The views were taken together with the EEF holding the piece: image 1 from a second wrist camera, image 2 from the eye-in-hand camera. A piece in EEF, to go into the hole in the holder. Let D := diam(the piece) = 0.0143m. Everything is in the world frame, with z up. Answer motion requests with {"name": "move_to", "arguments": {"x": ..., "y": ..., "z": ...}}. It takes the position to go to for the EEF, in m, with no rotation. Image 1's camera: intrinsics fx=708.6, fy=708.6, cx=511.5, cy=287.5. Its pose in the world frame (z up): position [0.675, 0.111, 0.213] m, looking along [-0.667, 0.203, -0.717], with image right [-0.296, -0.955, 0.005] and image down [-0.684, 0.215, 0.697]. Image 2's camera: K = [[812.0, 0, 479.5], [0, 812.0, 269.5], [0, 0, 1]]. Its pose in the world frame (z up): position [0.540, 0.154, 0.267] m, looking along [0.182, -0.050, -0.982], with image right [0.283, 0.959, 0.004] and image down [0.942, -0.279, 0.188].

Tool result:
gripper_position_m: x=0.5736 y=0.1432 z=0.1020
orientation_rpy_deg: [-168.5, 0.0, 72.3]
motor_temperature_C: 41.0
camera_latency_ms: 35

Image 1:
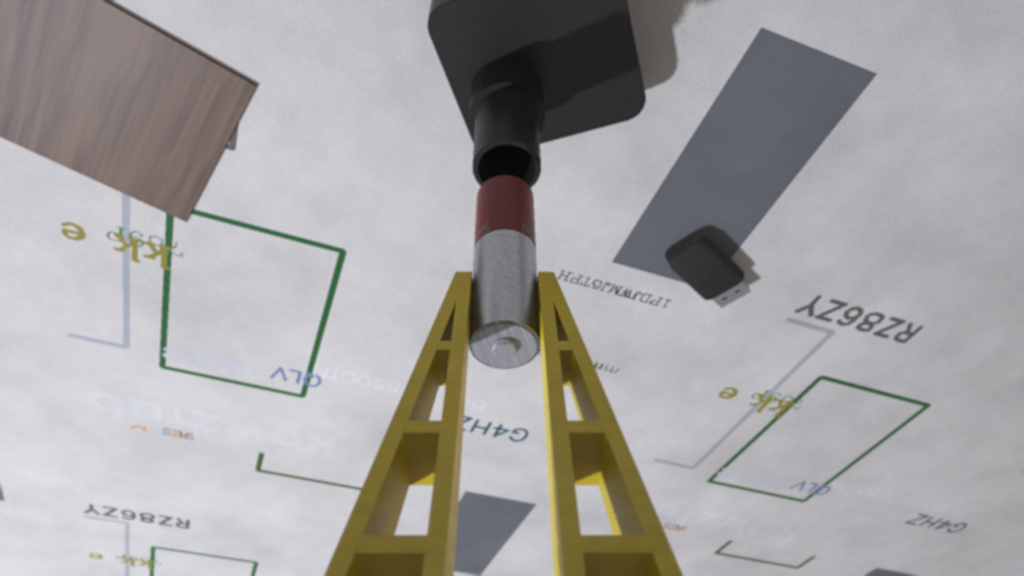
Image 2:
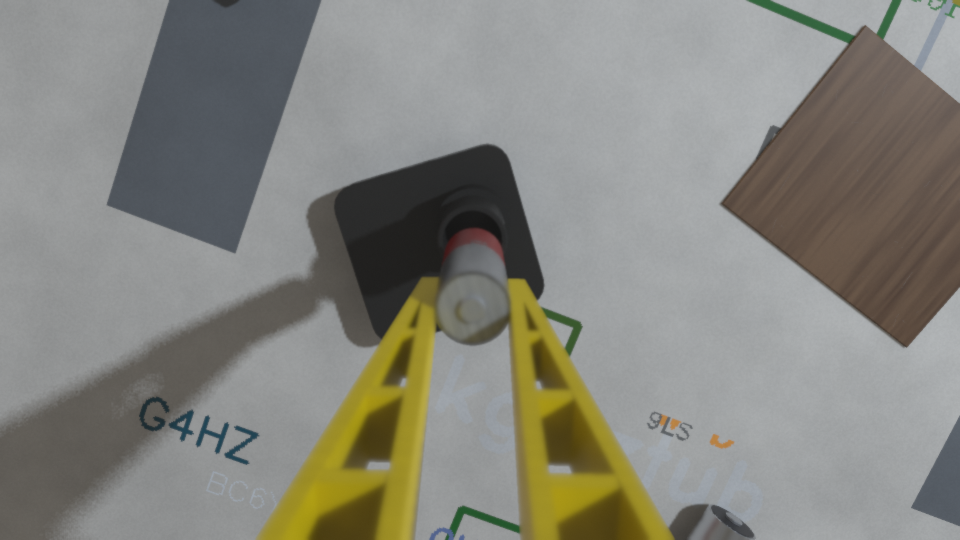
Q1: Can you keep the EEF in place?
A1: {"name": "move_to", "arguments": {"x": 0.5736, "y": 0.1432, "z": 0.1020}}

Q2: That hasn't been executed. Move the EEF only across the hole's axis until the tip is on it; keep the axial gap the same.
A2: {"name": "move_to", "arguments": {"x": 0.5718, "y": 0.1434, "z": 0.1020}}

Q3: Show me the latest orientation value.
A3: [-168.5, 0.0, 72.3]
